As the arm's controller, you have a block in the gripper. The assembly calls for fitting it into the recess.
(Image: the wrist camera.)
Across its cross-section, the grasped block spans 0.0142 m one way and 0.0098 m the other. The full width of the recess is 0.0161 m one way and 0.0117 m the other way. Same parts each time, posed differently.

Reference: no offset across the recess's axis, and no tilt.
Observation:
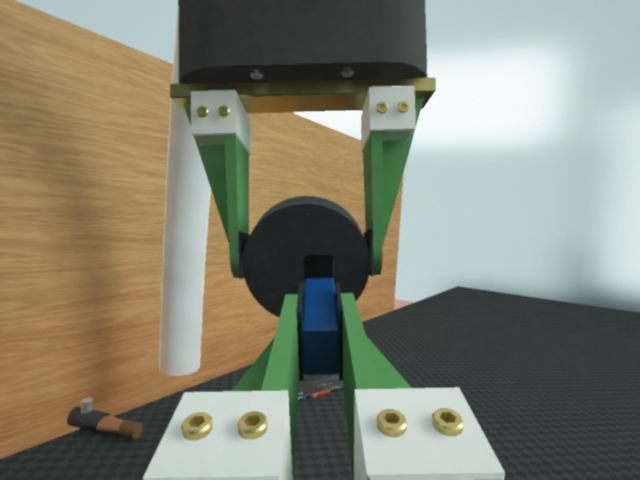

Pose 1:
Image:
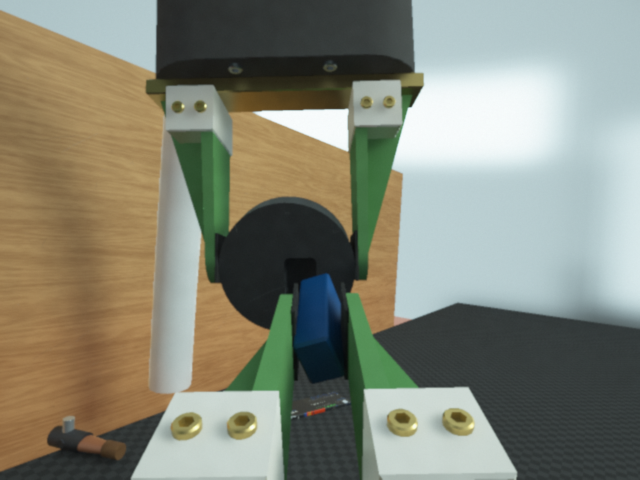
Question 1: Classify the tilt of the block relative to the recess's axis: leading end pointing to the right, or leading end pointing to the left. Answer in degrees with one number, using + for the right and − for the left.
+1

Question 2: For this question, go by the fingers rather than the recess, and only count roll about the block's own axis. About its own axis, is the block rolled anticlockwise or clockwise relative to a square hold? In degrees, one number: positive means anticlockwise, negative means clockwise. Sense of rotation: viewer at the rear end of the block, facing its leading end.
+19

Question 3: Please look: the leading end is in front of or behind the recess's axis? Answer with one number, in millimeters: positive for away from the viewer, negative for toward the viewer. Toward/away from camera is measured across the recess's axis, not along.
+1

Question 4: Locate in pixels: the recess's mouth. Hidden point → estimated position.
x=300, y=279

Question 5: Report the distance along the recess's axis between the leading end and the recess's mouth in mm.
11 mm

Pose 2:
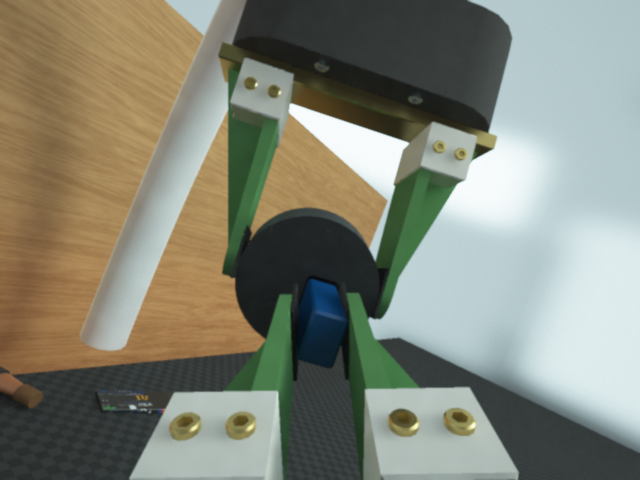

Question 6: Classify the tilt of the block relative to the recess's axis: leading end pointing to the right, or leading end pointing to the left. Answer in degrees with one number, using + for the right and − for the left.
-3

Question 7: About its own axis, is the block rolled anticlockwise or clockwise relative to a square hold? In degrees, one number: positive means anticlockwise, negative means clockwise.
-19

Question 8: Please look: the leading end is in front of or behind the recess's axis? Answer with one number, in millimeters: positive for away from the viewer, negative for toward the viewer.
0

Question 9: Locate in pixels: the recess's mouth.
x=317, y=299

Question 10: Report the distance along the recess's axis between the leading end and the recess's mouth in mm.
2 mm

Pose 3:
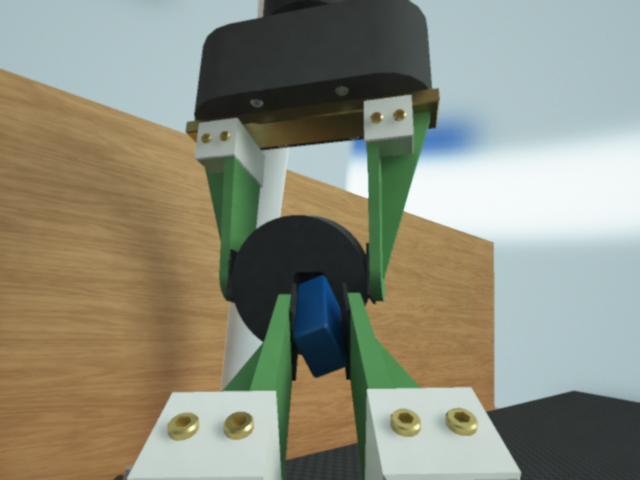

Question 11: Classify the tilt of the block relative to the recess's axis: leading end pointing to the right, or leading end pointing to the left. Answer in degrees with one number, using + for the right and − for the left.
-13

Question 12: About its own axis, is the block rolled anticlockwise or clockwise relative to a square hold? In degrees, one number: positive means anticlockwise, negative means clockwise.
+23

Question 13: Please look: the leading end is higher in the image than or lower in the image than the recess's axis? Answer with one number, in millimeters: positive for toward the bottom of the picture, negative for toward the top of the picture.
0

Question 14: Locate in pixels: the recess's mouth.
x=310, y=294

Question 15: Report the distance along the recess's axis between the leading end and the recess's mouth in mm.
3 mm

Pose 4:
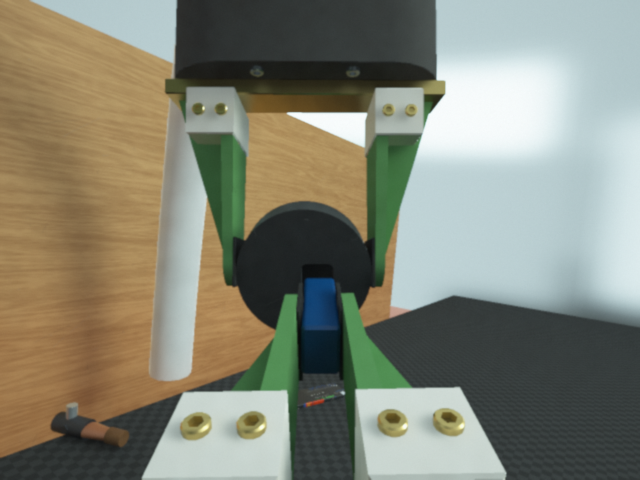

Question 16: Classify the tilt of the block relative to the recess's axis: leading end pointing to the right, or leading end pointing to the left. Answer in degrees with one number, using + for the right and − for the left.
0

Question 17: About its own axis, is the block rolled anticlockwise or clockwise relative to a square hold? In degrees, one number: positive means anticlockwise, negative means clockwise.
-2

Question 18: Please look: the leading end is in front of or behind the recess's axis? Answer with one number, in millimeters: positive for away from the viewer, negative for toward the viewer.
0

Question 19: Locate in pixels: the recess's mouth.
x=317, y=284

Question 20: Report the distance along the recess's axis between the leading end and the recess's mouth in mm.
11 mm

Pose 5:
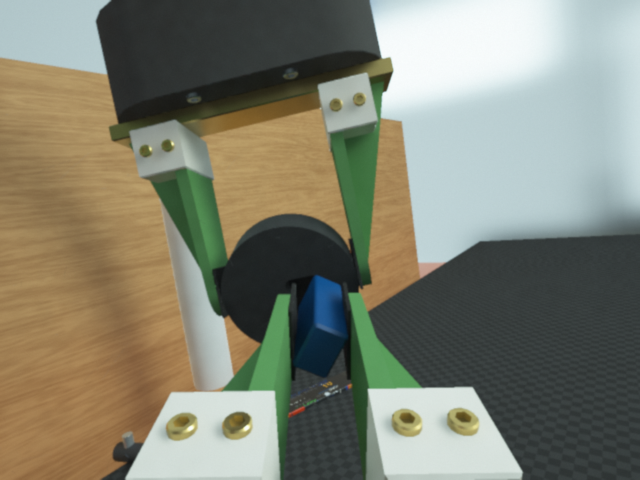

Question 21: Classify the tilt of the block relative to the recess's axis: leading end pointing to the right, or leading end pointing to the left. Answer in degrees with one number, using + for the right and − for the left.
+1

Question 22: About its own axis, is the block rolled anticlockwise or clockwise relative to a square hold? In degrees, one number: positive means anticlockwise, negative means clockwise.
-26

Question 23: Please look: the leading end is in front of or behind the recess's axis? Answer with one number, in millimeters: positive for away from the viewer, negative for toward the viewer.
-4

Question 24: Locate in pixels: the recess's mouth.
x=305, y=297

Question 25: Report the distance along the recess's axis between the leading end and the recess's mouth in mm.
7 mm
